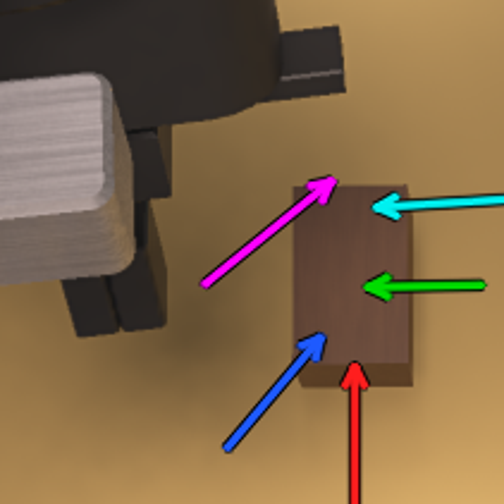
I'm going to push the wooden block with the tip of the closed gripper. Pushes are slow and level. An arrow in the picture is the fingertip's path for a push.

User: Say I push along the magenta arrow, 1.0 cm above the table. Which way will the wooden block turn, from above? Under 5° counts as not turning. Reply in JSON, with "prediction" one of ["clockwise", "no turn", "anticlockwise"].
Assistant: {"prediction": "clockwise"}
